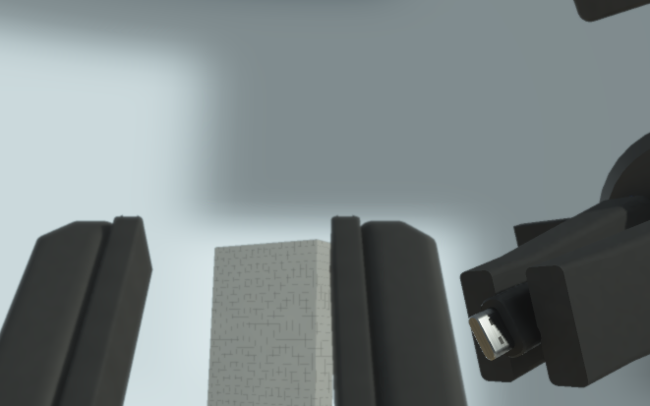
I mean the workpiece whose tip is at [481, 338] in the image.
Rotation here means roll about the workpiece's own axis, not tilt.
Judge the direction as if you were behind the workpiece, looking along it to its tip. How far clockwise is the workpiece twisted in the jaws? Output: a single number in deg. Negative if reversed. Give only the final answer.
19.3
